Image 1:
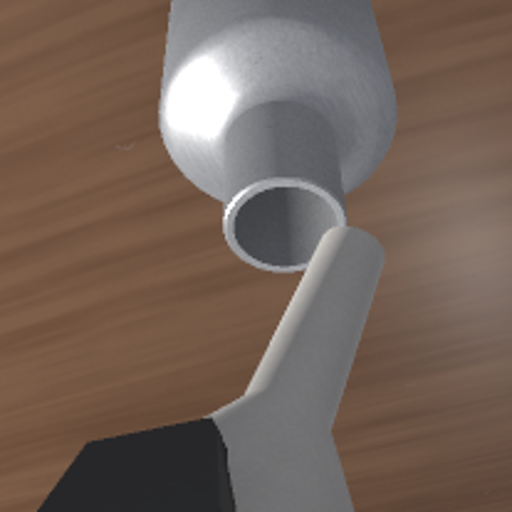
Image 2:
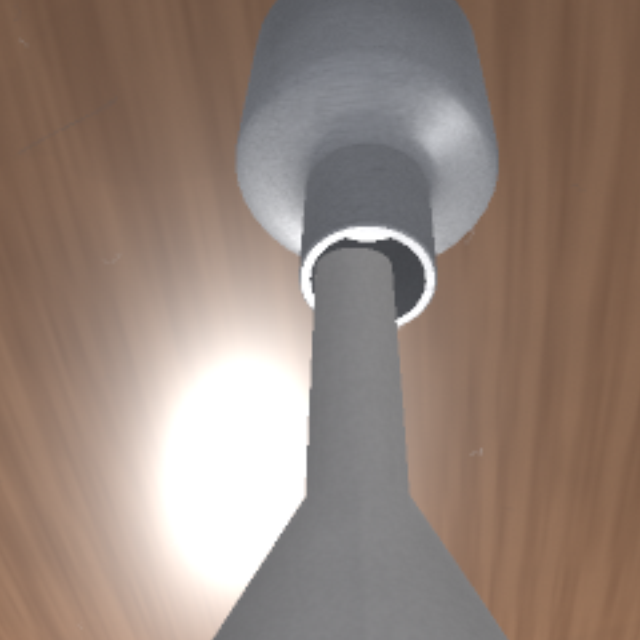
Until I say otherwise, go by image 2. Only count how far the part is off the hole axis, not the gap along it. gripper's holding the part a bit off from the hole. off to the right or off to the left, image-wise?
to the left

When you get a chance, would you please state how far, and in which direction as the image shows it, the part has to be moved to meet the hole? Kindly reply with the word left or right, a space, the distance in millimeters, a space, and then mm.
right 2 mm

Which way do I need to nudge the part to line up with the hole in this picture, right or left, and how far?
Right, 2 mm

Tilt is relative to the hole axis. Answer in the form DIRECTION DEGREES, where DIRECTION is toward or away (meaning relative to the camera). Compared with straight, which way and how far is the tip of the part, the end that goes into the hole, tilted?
toward 21

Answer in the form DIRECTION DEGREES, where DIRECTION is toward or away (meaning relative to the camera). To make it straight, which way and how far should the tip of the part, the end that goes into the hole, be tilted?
away 21

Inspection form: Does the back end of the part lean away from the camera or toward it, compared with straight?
The back end leans 21° away from the camera.

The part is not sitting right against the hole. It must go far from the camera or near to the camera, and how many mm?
Far from the camera, by 11 mm.

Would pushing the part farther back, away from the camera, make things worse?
No

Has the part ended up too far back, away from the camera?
No
